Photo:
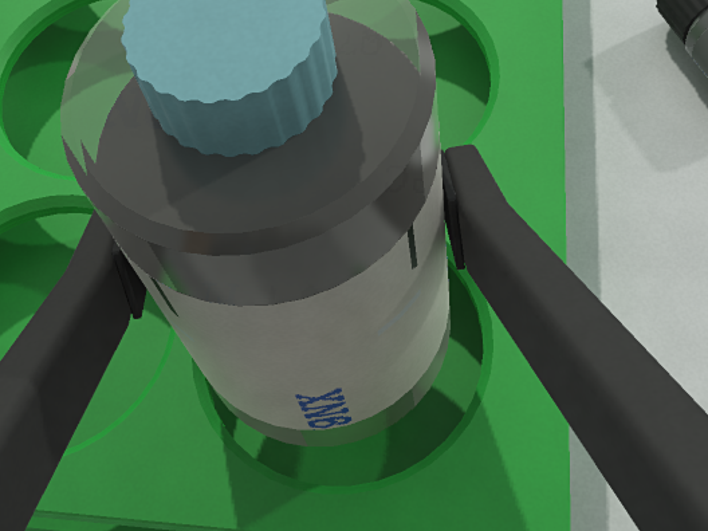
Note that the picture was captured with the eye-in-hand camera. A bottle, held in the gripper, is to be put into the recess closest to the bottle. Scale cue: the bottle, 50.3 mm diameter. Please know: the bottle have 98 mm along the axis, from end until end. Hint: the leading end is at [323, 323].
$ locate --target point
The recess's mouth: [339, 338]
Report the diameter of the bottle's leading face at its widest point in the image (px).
231

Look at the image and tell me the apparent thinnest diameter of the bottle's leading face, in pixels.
215

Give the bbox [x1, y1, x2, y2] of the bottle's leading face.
[210, 221, 439, 438]

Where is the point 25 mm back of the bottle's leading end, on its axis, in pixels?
[306, 270]

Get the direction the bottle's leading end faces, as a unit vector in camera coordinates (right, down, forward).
[0.14, 0.53, 0.84]

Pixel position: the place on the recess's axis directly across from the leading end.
[335, 326]

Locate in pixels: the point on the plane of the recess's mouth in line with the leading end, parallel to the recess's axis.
[327, 334]

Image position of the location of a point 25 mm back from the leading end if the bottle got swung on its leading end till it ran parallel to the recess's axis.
[305, 271]

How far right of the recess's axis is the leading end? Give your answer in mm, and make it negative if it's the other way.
-2.0

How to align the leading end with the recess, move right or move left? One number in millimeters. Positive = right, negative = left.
+2.0

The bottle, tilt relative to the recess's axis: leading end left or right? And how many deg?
0 degrees

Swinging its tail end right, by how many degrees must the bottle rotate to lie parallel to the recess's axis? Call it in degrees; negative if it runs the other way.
0

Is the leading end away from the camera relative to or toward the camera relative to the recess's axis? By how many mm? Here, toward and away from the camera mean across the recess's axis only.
1.5 mm away

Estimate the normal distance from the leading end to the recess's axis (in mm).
2.5
